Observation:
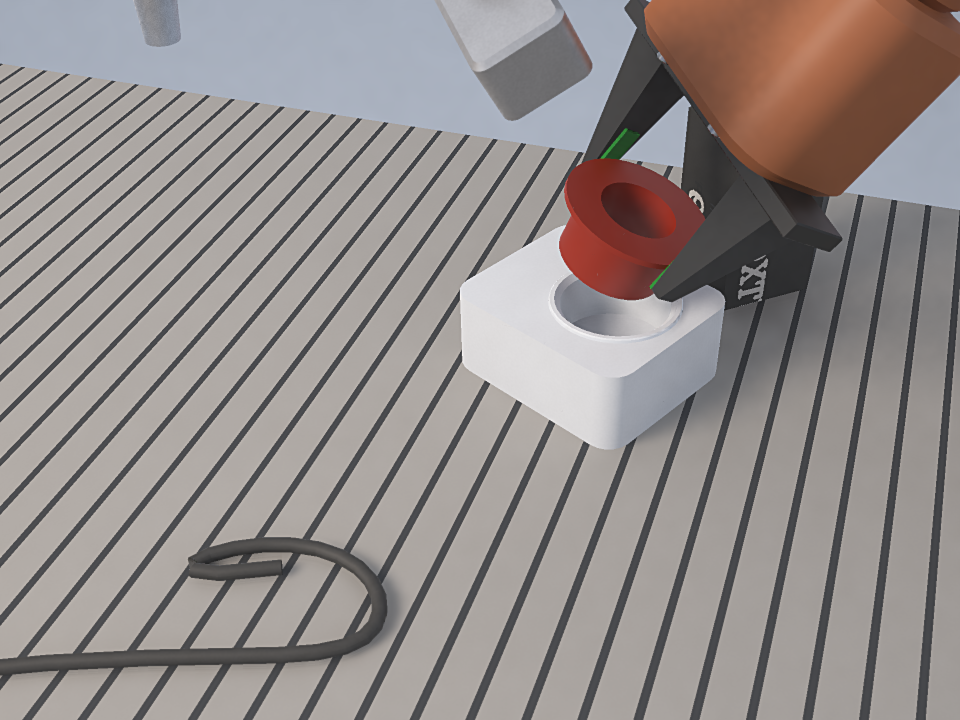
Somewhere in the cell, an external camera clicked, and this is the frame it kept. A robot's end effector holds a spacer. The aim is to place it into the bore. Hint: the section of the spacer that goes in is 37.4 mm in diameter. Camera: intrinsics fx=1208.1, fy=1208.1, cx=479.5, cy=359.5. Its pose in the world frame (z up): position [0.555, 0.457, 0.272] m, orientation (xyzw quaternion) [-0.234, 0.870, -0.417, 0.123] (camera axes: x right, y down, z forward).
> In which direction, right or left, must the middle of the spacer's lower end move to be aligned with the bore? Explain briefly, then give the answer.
Lower end at [610, 260], bore at [615, 299]
Gap along the axis ≈ 12.1 mm
Pushed straight in, it lands at [608, 289]
Its miss has a component of 7.4 px left
Scale that way ≈ 2.95 px/mm
Offset = 7.4 / 2.95 = 2.5 mm
So: Right
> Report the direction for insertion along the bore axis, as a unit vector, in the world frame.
[0.00, 0.00, -1.00]
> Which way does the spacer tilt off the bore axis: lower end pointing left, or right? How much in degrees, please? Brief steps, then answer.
Lower end at [610, 260]
20 mm back along its center line: [635, 216]
If it were straight, that would be at [613, 208]
The difference has a component of 22.1 px right
At about 3.09 px/mm, that's 22.1 / 3.09 = 7.2 mm
Its top leans asin(7.2 / 20) = 21° that way, so its lower end points left
So: 21° left
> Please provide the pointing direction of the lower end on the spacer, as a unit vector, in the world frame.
[0.36, 0.07, -0.93]
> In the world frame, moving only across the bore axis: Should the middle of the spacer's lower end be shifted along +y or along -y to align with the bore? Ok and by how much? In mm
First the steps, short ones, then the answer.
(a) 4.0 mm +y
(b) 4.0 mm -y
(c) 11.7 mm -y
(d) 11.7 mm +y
Move right ≈ 2.5 mm, along [-0.92, -0.40, 0.00]
Move farther from the camera ≈ -5.4 mm, along [0.40, -0.92, 0.00]
y: 2.5 × -0.4 + -5.4 × -0.92 = 4.0 mm
So: a
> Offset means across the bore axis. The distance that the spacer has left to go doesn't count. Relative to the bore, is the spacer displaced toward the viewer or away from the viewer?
Away from the viewer
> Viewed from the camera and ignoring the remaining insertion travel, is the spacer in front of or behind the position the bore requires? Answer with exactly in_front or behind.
behind
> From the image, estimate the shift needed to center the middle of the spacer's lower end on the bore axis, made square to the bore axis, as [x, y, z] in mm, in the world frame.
[-4.5, 3.9, 0.0]
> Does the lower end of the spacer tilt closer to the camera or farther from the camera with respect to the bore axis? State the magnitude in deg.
5° farther
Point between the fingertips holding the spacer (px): [623, 233]
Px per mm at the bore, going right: 3.0
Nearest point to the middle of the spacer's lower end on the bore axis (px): [617, 269]
